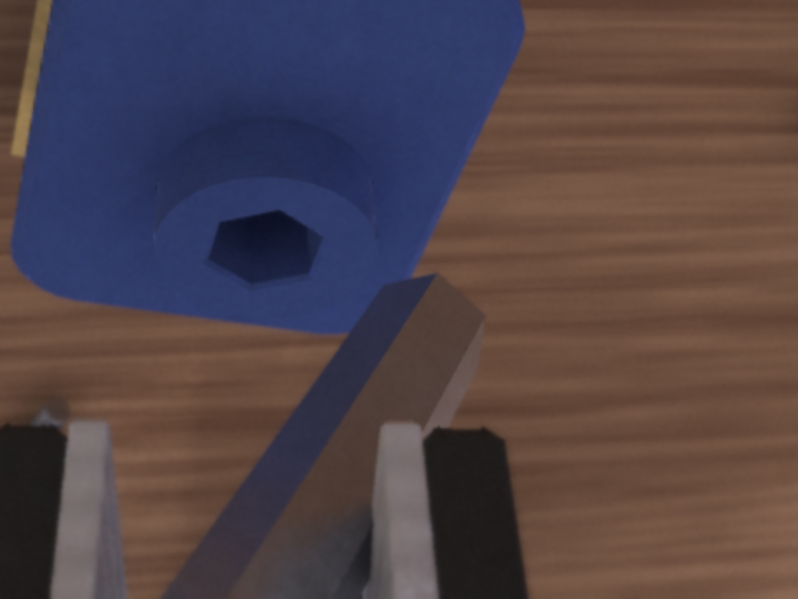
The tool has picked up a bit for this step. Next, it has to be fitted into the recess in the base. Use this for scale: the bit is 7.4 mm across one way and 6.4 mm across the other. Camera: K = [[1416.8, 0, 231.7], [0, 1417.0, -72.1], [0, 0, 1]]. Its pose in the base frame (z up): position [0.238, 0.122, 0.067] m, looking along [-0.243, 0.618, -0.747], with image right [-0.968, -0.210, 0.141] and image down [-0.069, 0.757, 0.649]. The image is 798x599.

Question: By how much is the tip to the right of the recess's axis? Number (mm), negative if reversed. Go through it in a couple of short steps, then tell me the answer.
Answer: Tip at (432, 323), recess at (265, 251)
Gap along the axis ≈ 9.1 mm
Pushed straight in, it lands at (418, 207)
Its miss has a component of 156.0 px right
Scale that way ≈ 14.93 px/mm
Offset = 156.0 / 14.93 = 10.4 mm
=> 10.4

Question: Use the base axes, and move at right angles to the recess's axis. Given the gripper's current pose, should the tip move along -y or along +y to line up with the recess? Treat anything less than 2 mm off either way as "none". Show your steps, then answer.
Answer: Move right ≈ -10.4 mm, along [-0.94, -0.29, 0.15]
Move to the far side ≈ 3.8 mm, along [-0.29, 0.96, 0.05]
y: -10.4 × -0.29 + 3.8 × 0.96 = 6.7 mm
=> +y

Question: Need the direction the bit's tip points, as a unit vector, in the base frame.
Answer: [-0.59, 0.30, -0.74]

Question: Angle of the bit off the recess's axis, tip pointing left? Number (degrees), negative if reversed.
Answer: -21

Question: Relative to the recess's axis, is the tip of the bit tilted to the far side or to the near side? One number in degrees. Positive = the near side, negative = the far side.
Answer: -27

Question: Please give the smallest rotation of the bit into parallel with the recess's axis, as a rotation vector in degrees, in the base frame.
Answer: [-18, -29, 3]

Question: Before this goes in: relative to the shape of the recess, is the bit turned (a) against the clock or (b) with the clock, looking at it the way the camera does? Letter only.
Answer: a

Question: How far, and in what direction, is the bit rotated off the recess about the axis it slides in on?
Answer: 12 degrees counterclockwise

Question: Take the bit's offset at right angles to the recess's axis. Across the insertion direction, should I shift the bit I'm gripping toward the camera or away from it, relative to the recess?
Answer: I should shift it away from the camera.

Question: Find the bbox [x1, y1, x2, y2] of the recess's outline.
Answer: [209, 214, 321, 286]

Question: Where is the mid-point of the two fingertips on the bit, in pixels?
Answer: (244, 507)

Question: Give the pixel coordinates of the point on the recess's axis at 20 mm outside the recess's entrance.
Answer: (267, 533)

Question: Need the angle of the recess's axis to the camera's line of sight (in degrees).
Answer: 52

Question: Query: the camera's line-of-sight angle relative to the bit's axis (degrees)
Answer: 32

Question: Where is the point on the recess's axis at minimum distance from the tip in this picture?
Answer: (266, 367)

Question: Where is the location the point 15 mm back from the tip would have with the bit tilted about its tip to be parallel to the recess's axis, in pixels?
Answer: (460, 563)

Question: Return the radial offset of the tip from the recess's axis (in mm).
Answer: 11.1
